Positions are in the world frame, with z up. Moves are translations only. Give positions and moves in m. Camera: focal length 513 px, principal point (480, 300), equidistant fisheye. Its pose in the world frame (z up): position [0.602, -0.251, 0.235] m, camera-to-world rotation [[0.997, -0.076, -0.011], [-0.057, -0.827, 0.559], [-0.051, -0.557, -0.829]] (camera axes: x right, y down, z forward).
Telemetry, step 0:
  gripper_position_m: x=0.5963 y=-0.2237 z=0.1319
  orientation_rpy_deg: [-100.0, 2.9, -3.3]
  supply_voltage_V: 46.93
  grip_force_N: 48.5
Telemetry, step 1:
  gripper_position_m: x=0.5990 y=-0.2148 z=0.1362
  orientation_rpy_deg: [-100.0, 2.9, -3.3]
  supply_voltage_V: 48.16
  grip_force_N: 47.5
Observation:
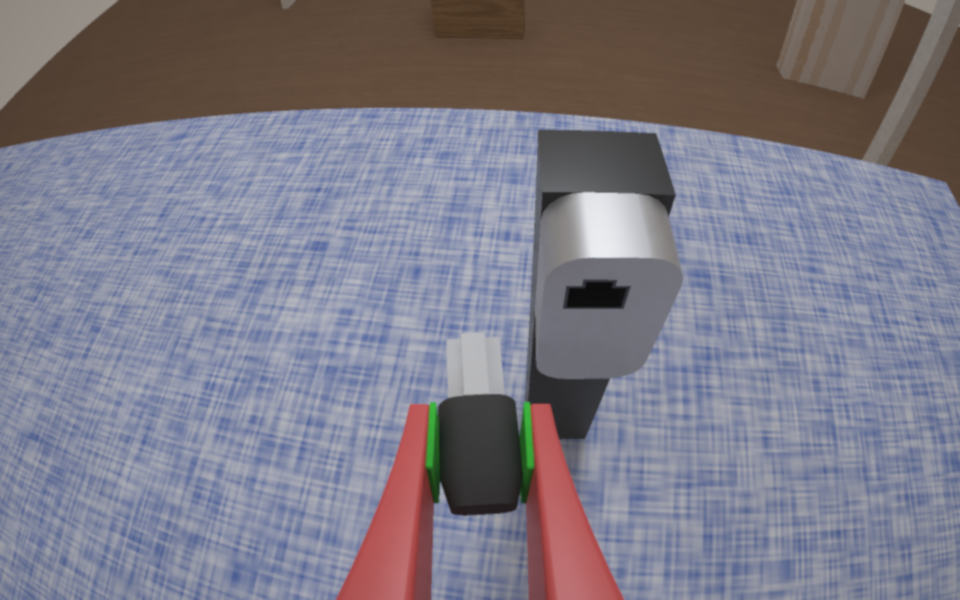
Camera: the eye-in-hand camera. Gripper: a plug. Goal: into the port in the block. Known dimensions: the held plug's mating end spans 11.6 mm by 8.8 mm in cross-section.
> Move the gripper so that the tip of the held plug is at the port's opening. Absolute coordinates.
x=0.6262 y=-0.2114 z=0.1465
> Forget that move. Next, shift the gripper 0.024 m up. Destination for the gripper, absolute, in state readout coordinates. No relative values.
x=0.5990 y=-0.2148 z=0.1602
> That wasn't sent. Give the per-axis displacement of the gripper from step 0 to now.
x=0.0027 y=0.0089 z=0.0043
